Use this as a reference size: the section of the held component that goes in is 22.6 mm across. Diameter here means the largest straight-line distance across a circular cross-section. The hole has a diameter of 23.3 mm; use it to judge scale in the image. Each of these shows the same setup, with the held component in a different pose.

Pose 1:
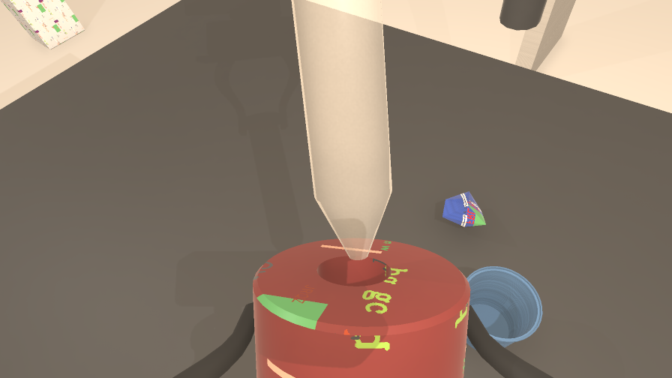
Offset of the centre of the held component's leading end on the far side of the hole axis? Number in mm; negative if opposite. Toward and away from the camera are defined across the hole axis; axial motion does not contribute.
-2.4

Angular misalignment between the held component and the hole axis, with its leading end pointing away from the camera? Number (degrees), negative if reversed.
5

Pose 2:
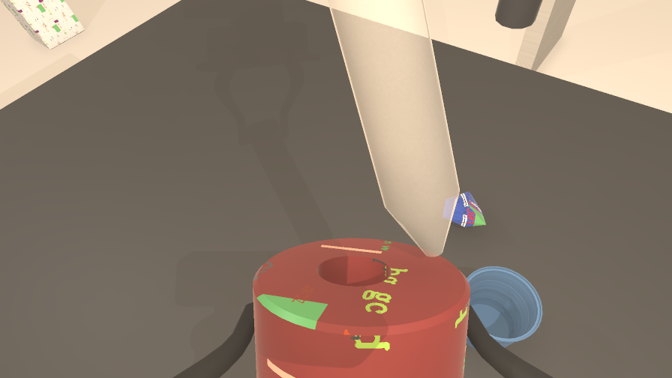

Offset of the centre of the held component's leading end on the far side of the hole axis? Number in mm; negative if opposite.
7.2

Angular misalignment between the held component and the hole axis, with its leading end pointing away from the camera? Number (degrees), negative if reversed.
14

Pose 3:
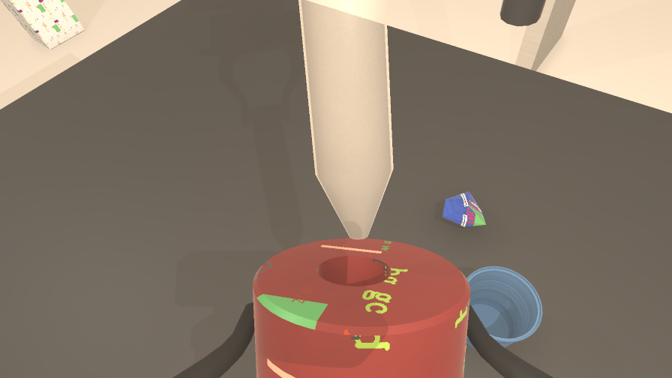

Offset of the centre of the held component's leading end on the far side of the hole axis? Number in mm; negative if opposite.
-1.6

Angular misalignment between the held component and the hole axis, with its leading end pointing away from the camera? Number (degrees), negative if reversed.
3

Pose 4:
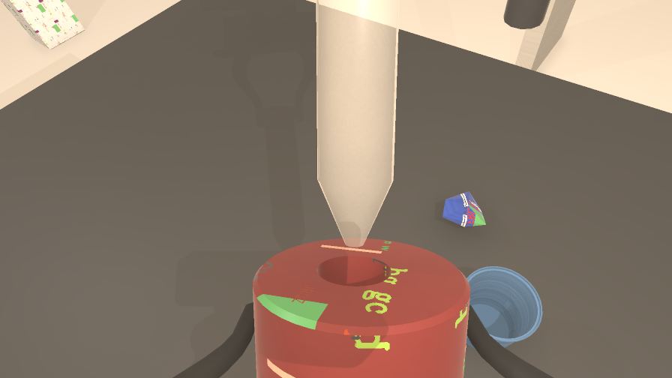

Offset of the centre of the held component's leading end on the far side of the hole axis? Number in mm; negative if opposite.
0.0

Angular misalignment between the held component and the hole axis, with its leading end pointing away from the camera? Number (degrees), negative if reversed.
0

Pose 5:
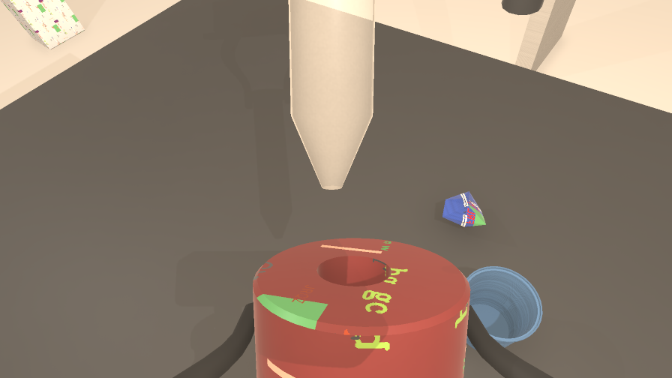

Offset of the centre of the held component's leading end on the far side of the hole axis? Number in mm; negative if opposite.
-5.0

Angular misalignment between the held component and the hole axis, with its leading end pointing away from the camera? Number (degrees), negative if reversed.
0

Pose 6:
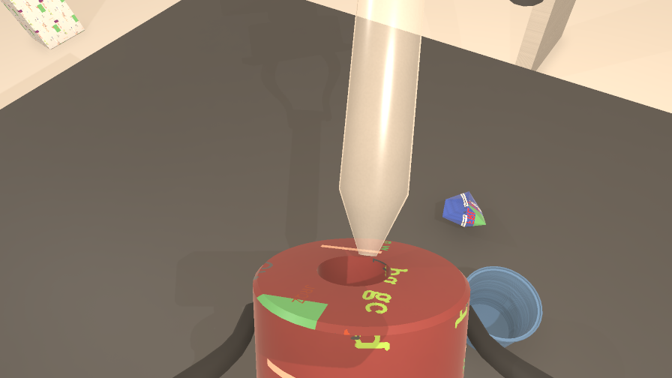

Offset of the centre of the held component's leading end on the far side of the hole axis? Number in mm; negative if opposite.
3.6

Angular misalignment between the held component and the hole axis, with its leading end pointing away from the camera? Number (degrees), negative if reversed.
-16
